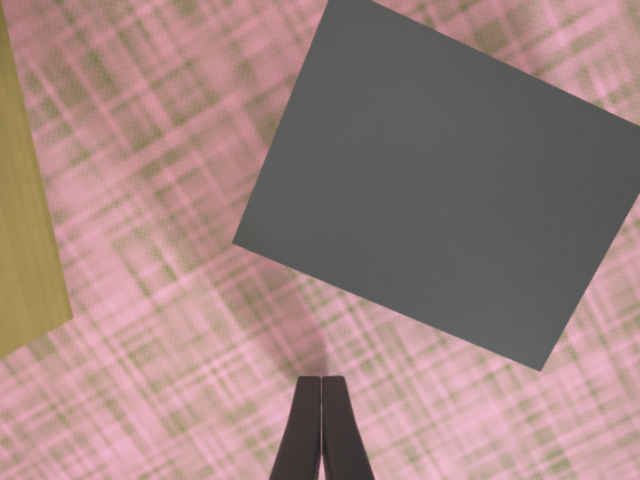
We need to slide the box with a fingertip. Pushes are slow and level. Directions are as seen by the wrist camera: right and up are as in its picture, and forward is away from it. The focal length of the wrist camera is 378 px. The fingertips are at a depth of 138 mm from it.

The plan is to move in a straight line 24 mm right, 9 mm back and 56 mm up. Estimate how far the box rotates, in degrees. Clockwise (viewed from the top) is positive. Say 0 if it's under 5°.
0
